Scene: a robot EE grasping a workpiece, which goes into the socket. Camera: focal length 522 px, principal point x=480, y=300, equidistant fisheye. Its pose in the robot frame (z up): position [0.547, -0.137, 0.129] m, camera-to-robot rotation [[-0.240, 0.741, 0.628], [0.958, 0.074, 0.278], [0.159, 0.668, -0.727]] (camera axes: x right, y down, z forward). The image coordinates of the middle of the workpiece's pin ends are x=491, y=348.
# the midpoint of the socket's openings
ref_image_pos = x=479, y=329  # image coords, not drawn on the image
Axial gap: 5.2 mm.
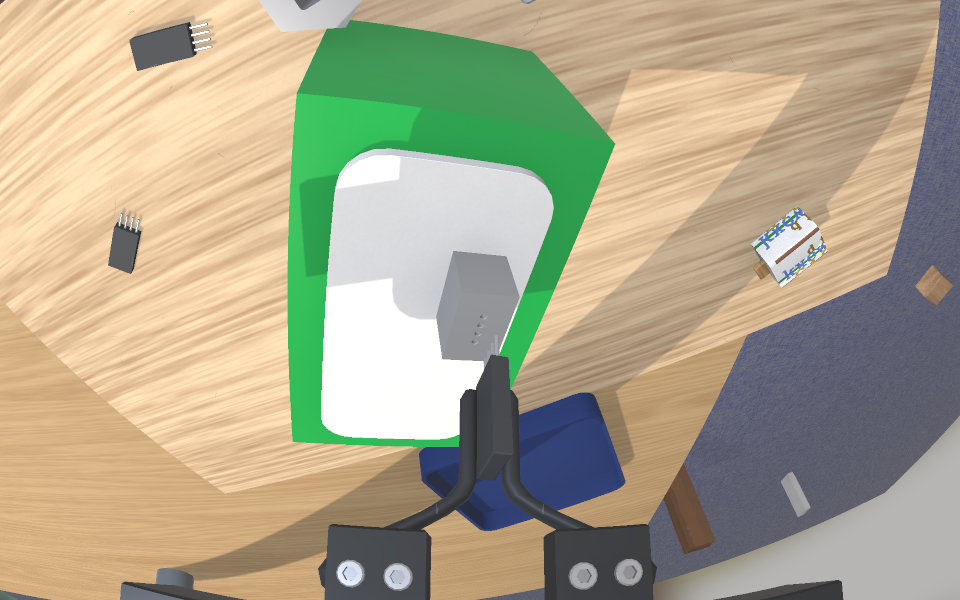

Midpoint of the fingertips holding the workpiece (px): x=488, y=393
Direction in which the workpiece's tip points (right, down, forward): [-0.01, -0.71, 0.71]
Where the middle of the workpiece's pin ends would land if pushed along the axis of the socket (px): x=486, y=330

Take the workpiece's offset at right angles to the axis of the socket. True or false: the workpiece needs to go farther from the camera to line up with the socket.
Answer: False

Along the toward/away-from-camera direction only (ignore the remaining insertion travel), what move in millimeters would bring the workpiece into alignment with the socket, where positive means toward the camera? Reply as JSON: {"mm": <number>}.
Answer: {"mm": 0.8}

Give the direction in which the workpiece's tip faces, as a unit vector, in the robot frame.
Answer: [-0.08, 0.14, -0.99]

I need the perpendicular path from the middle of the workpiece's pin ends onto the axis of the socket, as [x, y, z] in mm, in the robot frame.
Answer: [-0.1, -1.7, 0.0]

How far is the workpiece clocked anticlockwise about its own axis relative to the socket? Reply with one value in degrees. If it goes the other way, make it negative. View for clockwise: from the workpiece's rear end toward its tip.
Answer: -1

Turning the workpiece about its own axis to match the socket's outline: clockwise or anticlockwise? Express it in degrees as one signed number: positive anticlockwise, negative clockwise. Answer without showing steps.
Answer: +1

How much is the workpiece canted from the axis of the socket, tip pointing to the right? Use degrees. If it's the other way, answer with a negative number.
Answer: +9

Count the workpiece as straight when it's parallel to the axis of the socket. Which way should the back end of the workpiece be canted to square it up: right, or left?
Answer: It should be canted right.

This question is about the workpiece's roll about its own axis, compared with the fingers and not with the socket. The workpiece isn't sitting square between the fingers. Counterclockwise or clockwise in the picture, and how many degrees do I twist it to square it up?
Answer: Counterclockwise, 14°

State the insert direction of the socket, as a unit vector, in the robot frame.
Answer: [0.00, 0.00, -1.00]

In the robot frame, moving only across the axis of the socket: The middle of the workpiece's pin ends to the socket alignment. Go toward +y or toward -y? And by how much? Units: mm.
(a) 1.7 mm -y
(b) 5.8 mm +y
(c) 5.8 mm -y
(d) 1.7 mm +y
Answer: a
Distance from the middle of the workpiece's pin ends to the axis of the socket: 1.7 mm
